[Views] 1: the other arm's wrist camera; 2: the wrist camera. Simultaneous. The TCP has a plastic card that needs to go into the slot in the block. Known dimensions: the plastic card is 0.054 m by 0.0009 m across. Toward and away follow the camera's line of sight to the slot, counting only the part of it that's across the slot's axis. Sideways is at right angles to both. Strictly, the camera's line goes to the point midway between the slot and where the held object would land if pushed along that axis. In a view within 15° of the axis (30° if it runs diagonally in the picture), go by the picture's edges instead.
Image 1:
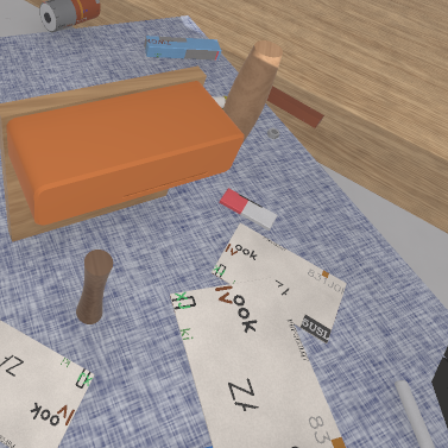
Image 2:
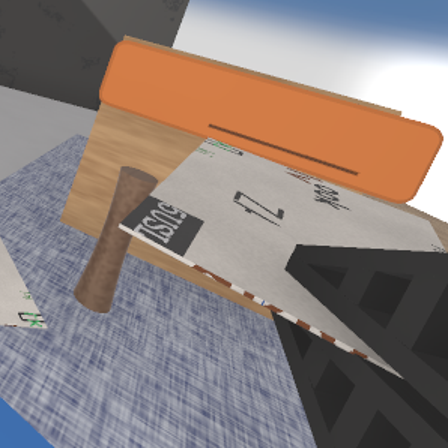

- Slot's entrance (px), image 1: (167, 184)
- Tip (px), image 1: (223, 285)
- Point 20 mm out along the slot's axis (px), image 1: (184, 211)
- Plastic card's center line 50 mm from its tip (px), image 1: (264, 401)
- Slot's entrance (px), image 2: (279, 148)
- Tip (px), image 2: (305, 175)
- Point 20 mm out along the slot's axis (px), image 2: (289, 158)
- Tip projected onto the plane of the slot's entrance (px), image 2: (266, 138)
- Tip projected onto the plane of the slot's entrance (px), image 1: (159, 184)
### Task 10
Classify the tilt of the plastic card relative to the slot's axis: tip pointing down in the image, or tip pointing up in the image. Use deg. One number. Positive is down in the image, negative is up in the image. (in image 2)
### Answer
-2
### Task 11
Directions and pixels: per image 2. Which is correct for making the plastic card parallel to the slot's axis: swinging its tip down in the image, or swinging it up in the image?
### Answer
Down
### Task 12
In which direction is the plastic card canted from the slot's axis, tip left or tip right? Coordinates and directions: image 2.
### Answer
Right
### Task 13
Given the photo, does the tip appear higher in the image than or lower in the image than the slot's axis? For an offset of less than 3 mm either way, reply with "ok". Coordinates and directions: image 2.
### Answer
Higher
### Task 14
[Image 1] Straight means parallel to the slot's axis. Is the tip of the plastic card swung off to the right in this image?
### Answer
Yes.
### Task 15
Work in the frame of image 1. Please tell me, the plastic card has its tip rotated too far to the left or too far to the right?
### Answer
Too far to the right.
